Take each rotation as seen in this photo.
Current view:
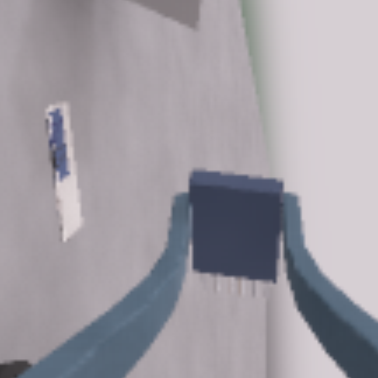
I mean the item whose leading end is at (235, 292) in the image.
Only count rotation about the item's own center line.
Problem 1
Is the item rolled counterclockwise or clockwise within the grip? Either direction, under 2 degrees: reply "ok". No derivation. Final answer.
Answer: Clockwise
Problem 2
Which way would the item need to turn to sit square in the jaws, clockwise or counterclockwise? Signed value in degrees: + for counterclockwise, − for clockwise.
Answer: 10
